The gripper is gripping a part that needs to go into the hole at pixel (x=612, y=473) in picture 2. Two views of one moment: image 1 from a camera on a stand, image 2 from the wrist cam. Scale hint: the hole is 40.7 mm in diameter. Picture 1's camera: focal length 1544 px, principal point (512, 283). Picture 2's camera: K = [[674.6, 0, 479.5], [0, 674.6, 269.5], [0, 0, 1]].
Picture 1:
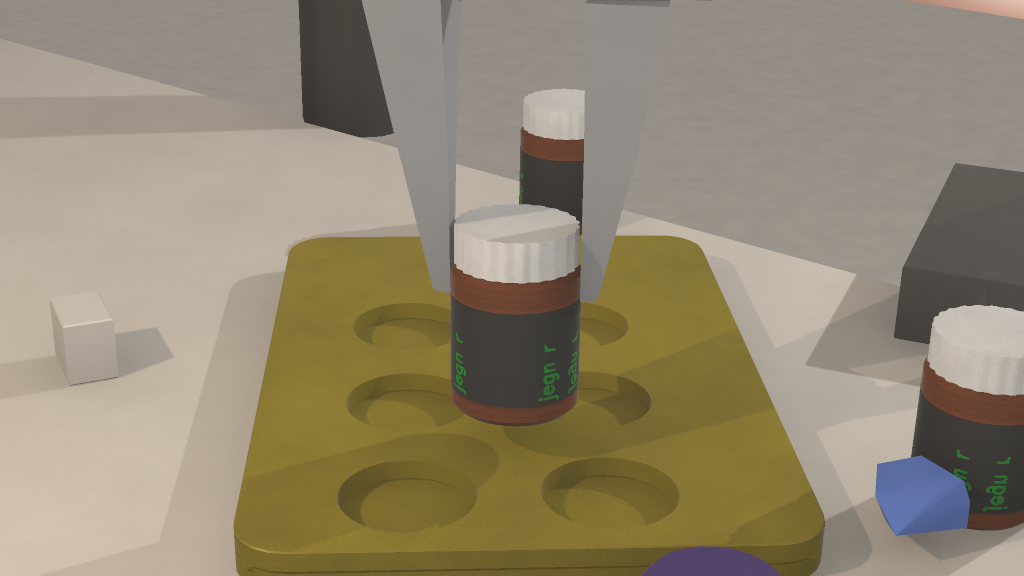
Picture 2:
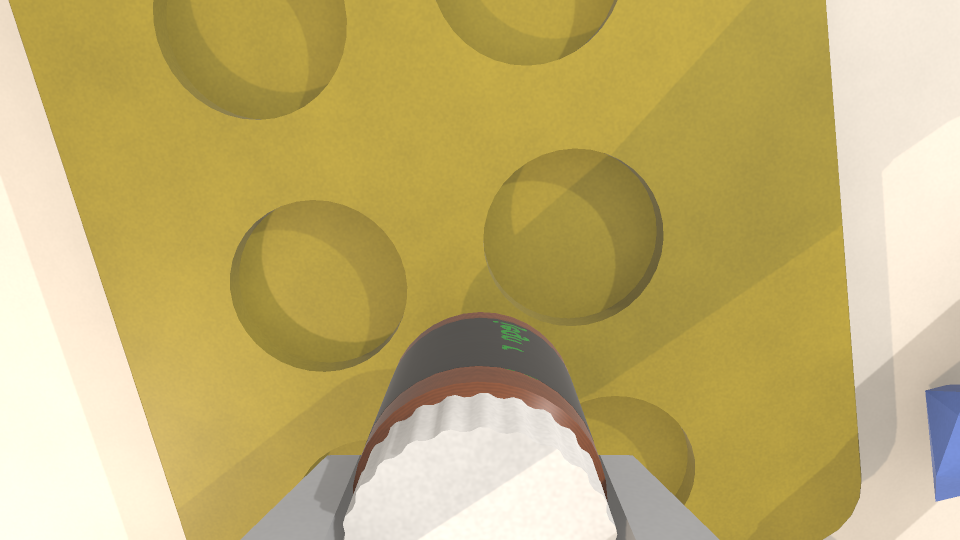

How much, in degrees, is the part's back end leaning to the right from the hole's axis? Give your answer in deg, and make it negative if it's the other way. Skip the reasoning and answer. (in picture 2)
0

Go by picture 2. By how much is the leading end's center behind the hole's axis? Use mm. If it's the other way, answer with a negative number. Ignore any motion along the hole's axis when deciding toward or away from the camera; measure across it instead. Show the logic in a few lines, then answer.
Picture 2: leading end at (481, 397), hole at (612, 473)
Picture 1: leading end at (514, 401), hole at (610, 491)
Let g be the gap along the axis, d the offset away from picture 2's camera, and s the offset to the right in picture 2
s ≈ -25.5 mm
In picture 2 it looks -23.3 mm out along the axis: 0.52 g + 0.85 d + 0.12 s = -23.3
In picture 1 it looks 25.9 mm out along the axis: 0.86 g - 0.5 d + 0.09 s = 25.9
Solving: g = 14.0 mm, d = -32.4 mm
Final answer: -32.4

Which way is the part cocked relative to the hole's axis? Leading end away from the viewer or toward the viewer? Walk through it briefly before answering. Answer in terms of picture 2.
If it were straight, the part would be seen about 24° from end-on
It's seen about 21° from end-on
Its back end leans 24 - 21 = 3° toward the viewer, so its leading end points away from the viewer
Final answer: away

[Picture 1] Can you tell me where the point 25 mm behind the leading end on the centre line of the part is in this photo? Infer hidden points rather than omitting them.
(515, 326)

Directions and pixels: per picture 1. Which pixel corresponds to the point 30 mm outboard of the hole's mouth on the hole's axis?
(614, 400)

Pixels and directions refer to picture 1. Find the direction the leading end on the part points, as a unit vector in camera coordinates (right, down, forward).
[-0.01, 0.94, 0.35]

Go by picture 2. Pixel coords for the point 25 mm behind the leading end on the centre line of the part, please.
(480, 448)

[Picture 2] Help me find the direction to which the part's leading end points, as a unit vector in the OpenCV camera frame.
[0.01, -0.19, 0.98]

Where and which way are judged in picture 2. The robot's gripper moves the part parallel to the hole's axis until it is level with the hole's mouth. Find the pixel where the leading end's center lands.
(481, 373)

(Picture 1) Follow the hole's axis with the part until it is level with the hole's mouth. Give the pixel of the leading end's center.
(513, 440)

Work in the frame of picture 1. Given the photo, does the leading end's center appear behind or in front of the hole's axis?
behind

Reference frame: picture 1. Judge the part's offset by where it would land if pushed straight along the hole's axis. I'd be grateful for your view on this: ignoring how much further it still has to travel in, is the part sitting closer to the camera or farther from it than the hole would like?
farther

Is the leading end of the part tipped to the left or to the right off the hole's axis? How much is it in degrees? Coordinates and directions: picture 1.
0°
